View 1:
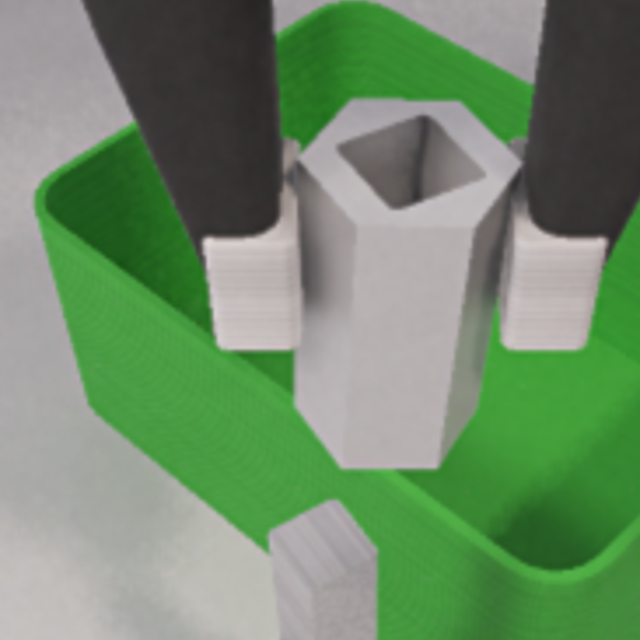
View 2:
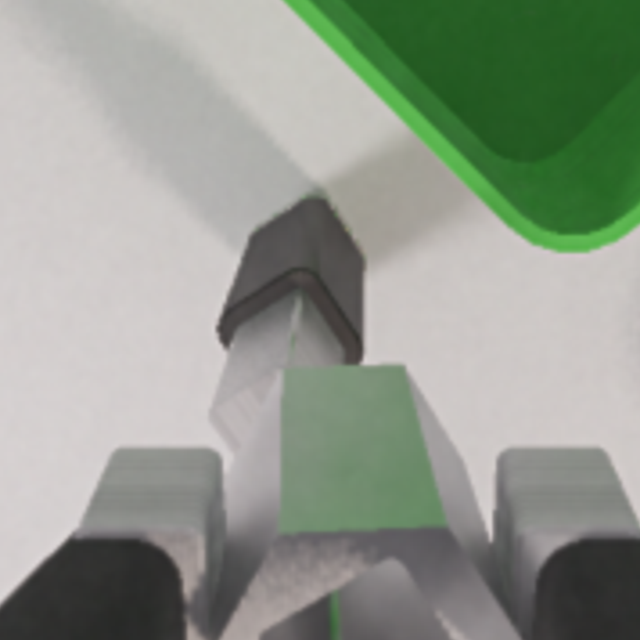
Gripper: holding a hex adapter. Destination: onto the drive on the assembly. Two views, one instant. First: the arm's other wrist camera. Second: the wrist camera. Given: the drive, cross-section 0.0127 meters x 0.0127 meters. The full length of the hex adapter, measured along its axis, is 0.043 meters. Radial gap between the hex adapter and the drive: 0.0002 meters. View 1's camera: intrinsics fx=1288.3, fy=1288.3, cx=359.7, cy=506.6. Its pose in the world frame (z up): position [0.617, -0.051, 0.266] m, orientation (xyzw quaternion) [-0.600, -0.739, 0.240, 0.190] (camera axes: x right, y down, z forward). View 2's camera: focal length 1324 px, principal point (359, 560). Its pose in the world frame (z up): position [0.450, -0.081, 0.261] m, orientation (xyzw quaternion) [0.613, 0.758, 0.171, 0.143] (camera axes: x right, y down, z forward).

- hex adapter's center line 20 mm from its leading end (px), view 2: (354, 539)
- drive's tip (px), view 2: (273, 429)
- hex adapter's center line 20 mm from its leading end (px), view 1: (396, 305)
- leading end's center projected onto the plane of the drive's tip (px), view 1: (384, 514)
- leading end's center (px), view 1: (386, 408)
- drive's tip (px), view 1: (322, 543)
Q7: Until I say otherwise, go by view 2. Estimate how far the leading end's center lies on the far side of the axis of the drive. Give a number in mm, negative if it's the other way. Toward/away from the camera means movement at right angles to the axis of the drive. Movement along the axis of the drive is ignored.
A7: -6.7
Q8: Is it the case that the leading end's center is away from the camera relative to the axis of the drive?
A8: no
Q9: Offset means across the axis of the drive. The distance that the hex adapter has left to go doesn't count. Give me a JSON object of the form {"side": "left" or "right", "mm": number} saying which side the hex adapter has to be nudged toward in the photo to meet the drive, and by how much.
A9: {"side": "left", "mm": 8.9}
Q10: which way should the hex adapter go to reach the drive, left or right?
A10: left
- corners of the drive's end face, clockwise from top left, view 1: (266, 533), (335, 497), (379, 553), (308, 591)
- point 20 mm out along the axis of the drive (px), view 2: (262, 490)
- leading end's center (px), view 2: (346, 464)
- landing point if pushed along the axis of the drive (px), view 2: (349, 388)
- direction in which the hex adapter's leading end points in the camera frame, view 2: [-0.05, -0.42, 0.91]
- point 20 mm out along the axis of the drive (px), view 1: (318, 464)
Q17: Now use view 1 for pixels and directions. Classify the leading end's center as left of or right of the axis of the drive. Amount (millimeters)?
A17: 9.8 mm right
